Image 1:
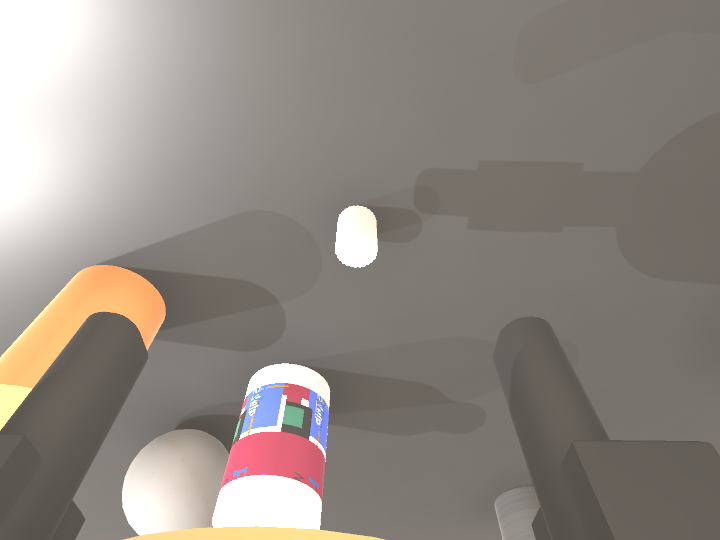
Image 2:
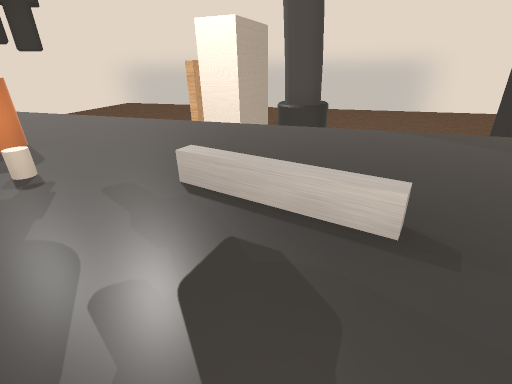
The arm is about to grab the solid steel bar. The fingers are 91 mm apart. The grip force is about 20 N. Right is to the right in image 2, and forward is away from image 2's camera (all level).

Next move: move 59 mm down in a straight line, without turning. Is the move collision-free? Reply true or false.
true
